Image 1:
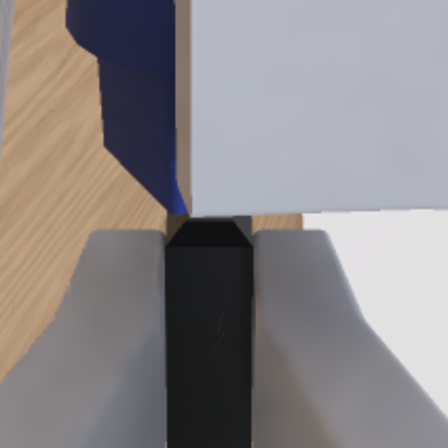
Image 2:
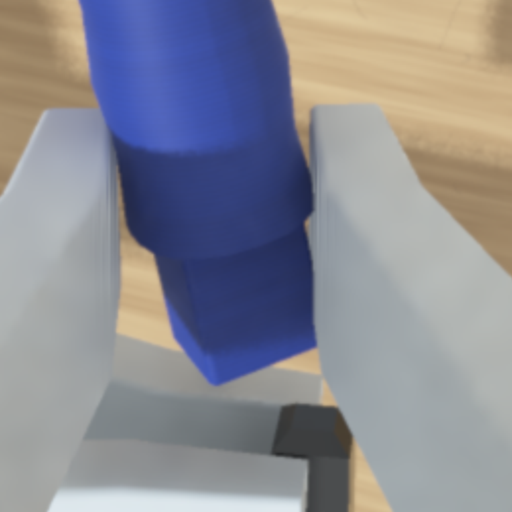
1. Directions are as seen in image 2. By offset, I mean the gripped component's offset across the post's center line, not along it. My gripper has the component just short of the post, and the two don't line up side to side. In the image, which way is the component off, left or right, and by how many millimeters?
Left, 7 mm
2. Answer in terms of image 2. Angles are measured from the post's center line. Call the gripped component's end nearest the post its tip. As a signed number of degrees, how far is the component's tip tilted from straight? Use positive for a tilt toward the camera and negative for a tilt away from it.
+3°
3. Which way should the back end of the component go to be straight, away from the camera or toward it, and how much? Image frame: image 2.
Toward the camera, 3 degrees.
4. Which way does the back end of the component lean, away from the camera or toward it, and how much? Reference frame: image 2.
Away from the camera, 3 degrees.
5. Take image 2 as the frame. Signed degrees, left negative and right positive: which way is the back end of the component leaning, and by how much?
-11°
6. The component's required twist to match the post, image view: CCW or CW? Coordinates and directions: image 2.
CW
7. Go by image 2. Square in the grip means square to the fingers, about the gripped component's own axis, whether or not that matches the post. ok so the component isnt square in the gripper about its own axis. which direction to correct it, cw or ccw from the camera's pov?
cw
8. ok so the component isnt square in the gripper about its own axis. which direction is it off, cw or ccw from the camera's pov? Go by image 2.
ccw
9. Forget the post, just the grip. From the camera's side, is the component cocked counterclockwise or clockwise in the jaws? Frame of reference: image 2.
counterclockwise
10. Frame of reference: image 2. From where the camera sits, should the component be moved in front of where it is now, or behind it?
in front
